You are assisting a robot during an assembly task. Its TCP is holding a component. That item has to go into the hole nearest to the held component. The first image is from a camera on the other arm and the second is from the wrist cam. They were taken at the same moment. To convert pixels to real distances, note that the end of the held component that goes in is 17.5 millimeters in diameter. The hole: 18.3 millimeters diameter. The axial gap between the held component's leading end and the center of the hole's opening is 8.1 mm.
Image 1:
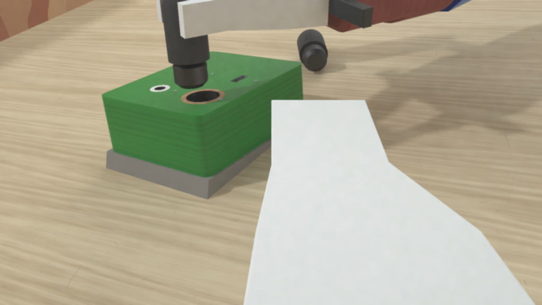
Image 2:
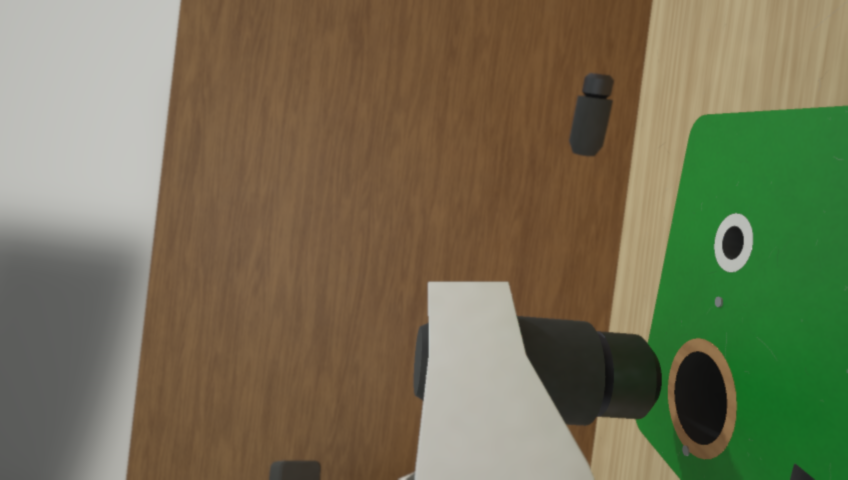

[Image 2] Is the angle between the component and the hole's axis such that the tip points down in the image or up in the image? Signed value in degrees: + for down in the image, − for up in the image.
-1

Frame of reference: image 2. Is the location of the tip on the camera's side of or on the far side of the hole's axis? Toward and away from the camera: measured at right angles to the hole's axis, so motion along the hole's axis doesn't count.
Far side

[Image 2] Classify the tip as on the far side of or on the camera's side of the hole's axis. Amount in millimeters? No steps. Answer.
Far side, 5.6 mm

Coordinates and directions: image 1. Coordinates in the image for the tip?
(192, 85)

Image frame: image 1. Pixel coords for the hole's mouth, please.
(202, 96)

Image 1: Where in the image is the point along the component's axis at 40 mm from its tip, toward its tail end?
(183, 7)

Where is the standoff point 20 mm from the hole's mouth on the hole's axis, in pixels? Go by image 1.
(198, 59)

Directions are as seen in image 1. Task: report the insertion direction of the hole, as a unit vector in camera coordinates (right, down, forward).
[0.07, 0.90, 0.43]

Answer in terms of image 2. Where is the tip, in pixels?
(646, 376)

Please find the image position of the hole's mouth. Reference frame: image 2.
(698, 396)

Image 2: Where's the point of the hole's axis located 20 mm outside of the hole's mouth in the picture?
(603, 388)

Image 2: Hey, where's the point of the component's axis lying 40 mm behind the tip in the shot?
(461, 363)

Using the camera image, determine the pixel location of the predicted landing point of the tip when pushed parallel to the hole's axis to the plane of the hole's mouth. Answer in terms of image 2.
(682, 379)

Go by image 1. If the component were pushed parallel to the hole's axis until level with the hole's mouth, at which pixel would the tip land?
(194, 100)
